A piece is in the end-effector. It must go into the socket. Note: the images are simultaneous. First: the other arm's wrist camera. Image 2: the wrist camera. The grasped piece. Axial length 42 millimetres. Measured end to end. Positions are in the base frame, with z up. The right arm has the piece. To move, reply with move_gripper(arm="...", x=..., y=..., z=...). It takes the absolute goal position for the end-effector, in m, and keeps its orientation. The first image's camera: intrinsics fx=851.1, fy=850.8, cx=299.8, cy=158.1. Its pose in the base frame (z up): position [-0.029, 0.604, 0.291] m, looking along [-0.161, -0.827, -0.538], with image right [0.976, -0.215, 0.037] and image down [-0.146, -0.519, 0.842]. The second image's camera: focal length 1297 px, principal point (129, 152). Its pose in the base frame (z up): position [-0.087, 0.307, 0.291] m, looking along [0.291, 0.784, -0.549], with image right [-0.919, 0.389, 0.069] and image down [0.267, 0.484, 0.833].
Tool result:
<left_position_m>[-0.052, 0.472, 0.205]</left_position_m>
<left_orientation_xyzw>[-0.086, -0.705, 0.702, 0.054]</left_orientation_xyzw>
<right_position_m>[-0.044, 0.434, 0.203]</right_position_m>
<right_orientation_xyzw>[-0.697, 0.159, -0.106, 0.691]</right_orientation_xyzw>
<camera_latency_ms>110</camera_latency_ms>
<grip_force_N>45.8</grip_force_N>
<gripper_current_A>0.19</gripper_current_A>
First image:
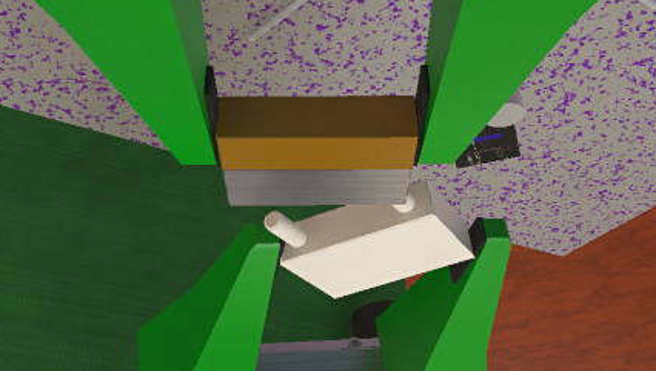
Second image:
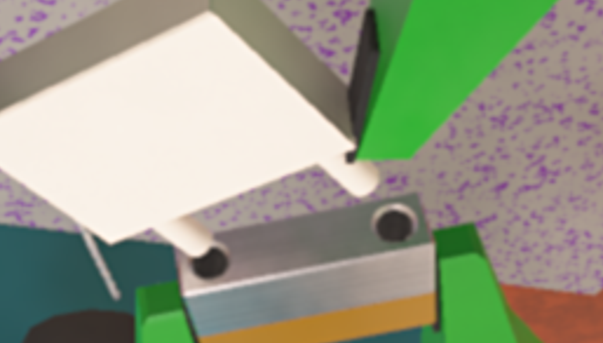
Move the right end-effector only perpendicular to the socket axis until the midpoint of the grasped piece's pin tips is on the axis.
move_gripper(arm="right", x=-0.046, y=0.434, z=0.204)

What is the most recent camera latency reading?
110 ms
